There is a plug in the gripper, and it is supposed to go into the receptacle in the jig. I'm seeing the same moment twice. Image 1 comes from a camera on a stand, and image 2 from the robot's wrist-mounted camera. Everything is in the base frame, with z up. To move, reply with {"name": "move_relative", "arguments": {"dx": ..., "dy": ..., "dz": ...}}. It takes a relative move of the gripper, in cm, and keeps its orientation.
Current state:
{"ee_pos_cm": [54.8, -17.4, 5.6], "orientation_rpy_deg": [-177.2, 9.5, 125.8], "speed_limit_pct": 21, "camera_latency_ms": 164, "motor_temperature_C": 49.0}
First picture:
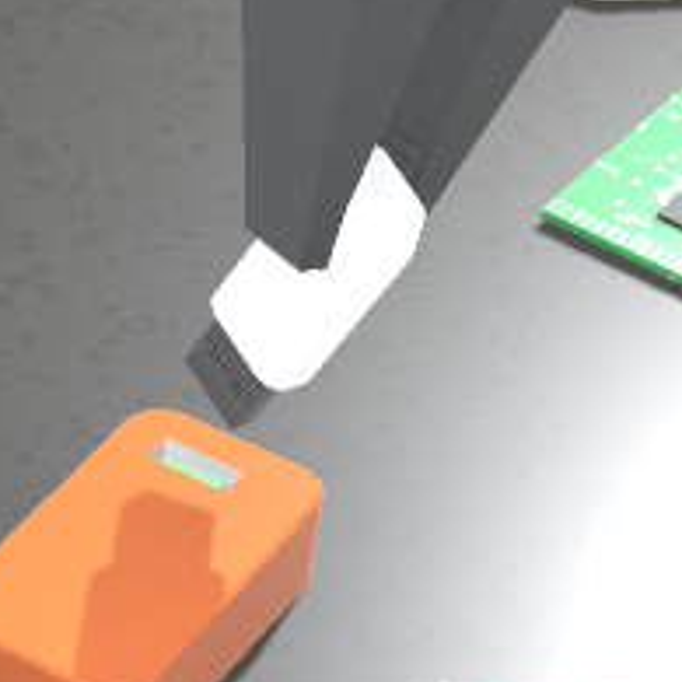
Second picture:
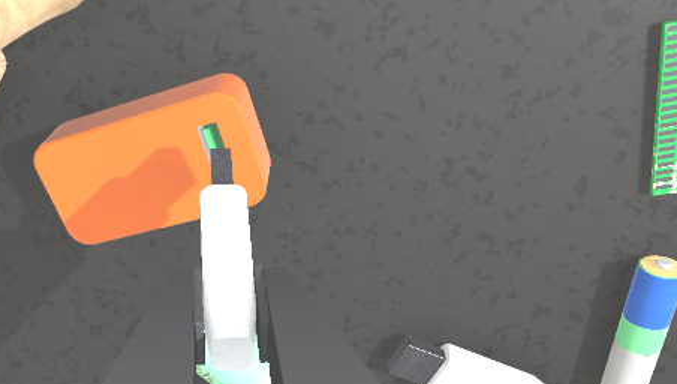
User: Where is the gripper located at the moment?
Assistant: [54.8, -17.4, 5.6]

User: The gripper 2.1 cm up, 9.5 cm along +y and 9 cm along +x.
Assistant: {"name": "move_relative", "arguments": {"dx": 9.0, "dy": 9.5, "dz": 2.1}}

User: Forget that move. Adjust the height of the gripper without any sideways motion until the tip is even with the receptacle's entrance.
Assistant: {"name": "move_relative", "arguments": {"dx": 0.0, "dy": 0.0, "dz": -1.1}}
